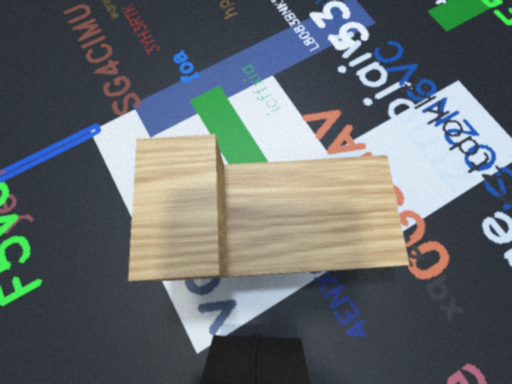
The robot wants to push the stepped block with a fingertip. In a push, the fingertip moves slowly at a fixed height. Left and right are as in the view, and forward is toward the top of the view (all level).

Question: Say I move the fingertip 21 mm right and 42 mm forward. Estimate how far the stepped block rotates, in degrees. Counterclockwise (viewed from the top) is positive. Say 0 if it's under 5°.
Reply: 22
